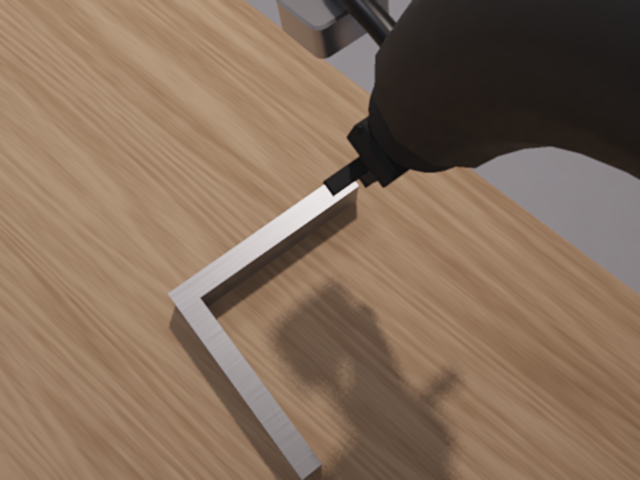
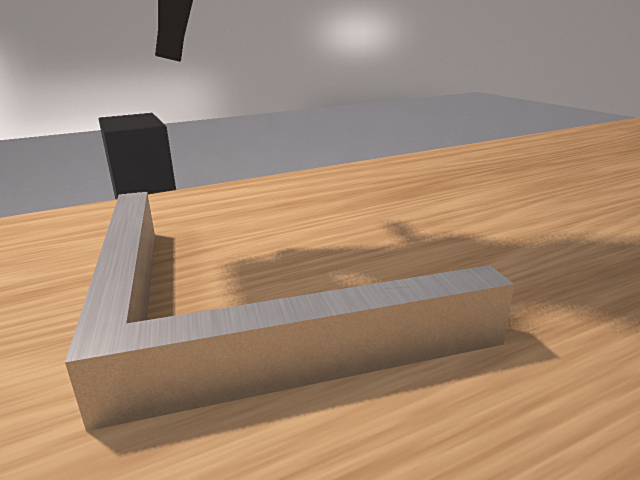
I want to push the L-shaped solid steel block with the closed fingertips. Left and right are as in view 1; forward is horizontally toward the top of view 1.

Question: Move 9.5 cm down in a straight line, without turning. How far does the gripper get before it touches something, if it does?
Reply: All the way
